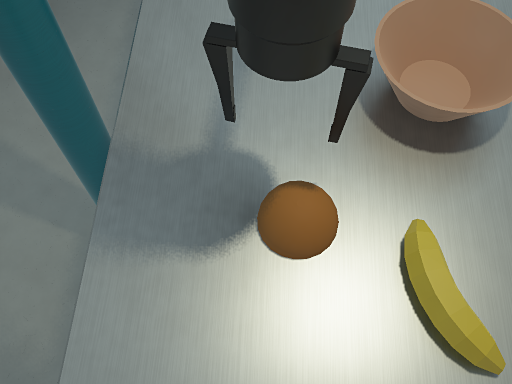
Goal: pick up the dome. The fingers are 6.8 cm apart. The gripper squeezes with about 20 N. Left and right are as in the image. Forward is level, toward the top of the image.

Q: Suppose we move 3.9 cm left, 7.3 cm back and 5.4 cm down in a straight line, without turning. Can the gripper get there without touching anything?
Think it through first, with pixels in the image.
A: Path of the gripper's tip: (281, 129) to (228, 252)
Height above the table: 5.6 cm to 0.2 cm
After 4.6 cm, a finger hits the dome at (301, 200).
Answer: No.
